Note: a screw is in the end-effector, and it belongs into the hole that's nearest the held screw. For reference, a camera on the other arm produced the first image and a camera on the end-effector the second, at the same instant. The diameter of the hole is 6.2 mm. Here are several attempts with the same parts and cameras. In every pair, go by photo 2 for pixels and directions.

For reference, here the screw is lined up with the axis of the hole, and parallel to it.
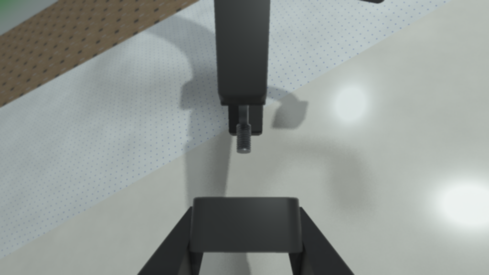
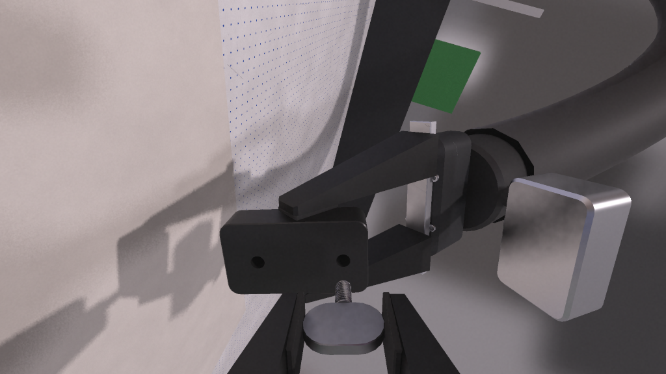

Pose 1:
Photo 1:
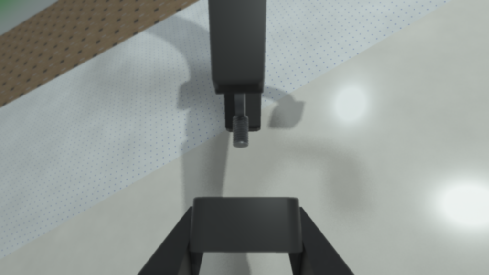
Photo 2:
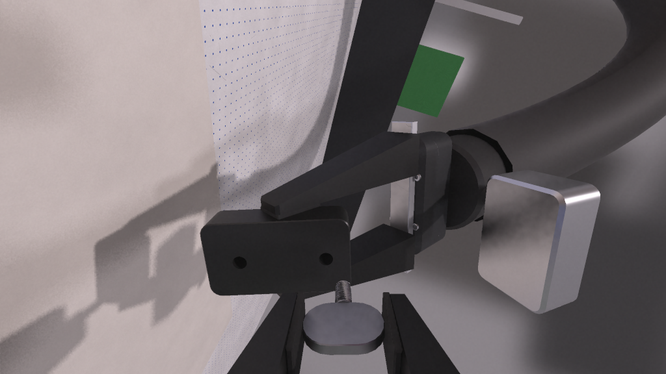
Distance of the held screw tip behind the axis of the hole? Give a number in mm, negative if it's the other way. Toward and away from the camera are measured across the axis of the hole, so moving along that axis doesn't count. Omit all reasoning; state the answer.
1
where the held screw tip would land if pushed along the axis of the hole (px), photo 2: (341, 260)

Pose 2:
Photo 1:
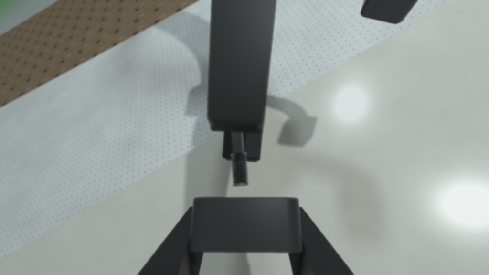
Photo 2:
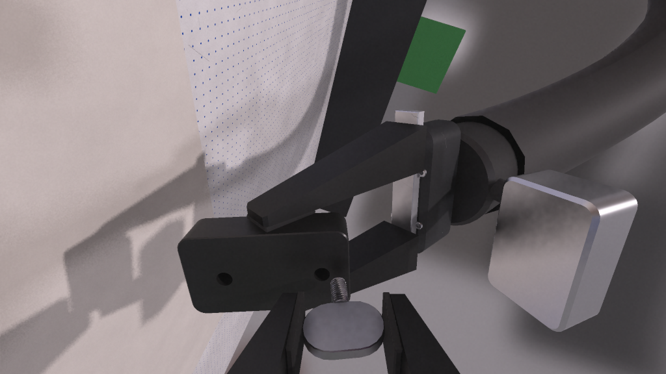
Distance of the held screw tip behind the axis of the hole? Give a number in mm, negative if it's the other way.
1
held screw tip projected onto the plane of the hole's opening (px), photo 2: (337, 275)

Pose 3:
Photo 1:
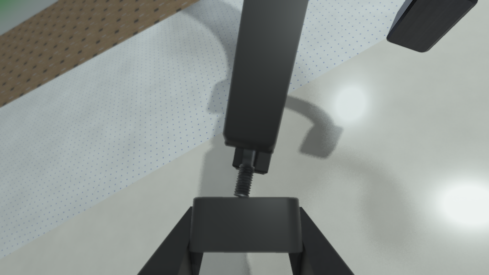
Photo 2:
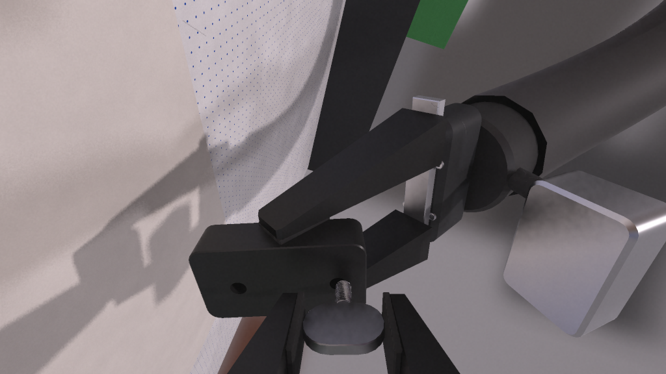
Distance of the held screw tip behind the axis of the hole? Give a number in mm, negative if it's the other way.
1
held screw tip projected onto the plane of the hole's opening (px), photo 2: (343, 285)
